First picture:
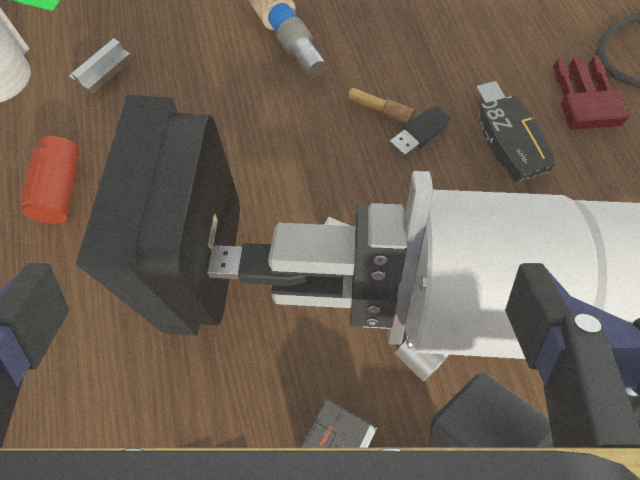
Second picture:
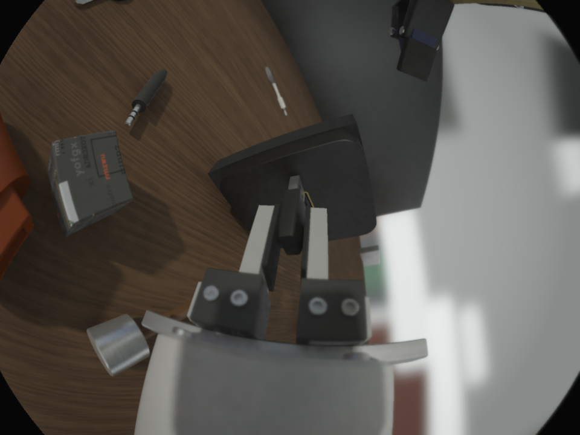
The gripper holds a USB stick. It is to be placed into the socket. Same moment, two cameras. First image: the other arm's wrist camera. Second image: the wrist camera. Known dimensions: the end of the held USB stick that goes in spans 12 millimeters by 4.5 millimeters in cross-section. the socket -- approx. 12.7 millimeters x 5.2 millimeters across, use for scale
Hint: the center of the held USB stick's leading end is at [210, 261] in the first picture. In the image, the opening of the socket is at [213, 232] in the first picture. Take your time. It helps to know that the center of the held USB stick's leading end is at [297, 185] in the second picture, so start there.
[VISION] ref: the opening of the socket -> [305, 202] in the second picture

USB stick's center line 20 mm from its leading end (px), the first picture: [262, 263]
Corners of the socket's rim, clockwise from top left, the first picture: [214, 214], [216, 220], [211, 249], [209, 244]
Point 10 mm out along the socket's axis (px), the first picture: [238, 233]
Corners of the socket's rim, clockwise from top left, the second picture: [296, 194], [306, 192], [314, 210], [305, 212]
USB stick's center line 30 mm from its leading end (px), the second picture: [291, 231]
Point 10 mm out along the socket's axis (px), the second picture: [304, 215]
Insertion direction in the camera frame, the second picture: [0.13, -0.70, 0.70]
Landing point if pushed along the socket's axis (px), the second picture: [298, 184]
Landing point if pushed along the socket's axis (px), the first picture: [207, 261]

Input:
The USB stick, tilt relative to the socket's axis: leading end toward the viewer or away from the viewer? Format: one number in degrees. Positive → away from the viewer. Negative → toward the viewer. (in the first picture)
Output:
0.9

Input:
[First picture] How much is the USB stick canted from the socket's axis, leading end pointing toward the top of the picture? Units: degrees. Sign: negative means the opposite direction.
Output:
-1.5

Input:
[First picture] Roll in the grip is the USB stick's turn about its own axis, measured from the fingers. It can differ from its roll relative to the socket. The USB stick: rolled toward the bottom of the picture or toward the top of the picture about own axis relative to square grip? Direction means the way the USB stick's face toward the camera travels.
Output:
Down

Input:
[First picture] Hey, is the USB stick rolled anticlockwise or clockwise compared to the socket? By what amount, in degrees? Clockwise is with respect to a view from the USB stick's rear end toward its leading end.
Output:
Clockwise, 6.8°

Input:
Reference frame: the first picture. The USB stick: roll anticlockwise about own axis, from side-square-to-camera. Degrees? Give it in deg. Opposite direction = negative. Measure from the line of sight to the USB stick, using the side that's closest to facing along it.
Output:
-27.5

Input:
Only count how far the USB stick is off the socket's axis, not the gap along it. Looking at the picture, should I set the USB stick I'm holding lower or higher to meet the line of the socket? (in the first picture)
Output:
higher

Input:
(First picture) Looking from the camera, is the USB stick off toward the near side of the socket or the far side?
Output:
Near side

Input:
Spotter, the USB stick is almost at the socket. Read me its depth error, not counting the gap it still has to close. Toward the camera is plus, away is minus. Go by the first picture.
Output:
+5.2 mm
